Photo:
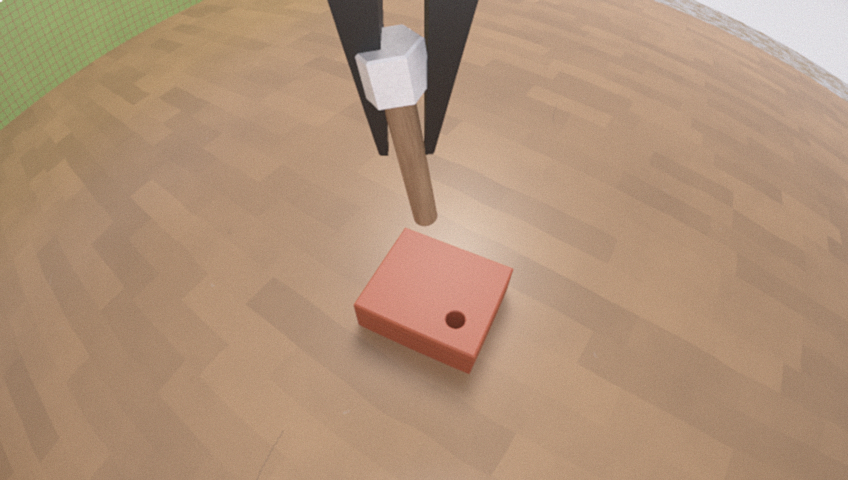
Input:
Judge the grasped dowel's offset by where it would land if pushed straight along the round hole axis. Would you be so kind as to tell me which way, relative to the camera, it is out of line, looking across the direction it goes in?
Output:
Away from the camera
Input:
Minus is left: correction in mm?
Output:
12.0 mm
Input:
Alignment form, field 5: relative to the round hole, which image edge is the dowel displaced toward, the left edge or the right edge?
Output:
Left edge
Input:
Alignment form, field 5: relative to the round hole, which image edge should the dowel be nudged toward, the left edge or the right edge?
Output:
Right edge
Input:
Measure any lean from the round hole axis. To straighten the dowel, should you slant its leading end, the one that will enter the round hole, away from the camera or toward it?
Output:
toward
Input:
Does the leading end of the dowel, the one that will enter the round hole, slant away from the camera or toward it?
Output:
away
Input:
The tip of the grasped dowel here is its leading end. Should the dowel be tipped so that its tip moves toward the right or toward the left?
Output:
Its tip should move toward the left.
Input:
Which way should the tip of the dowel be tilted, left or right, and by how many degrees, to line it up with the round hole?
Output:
Left, 7 degrees
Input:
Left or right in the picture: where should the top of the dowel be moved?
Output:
Right
